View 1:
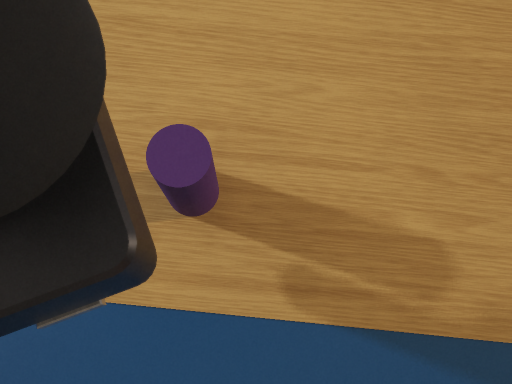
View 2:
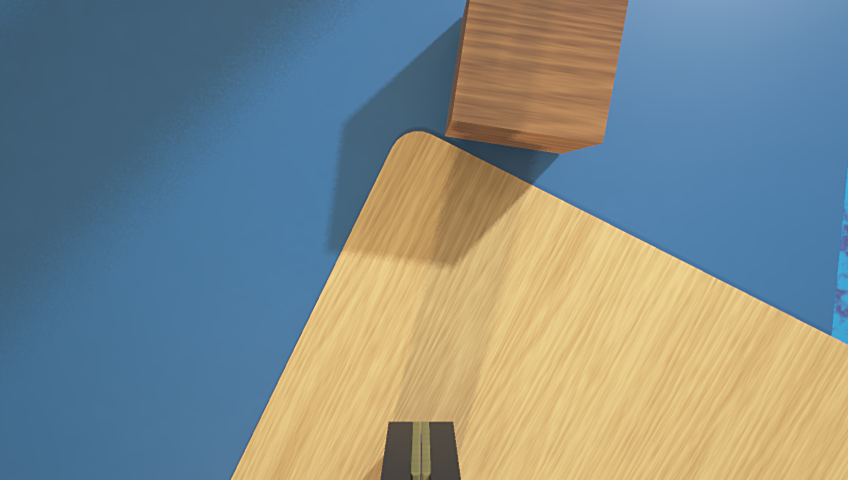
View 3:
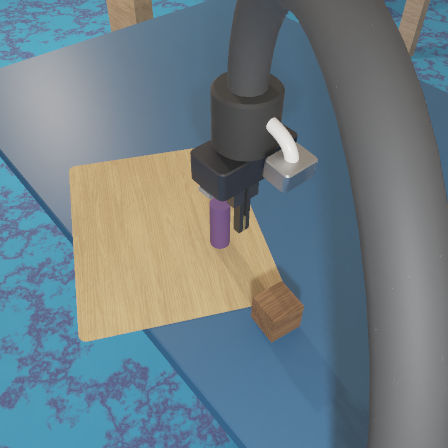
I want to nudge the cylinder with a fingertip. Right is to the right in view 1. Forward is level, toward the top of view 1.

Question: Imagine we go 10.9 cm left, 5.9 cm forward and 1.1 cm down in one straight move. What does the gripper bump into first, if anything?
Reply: Nothing
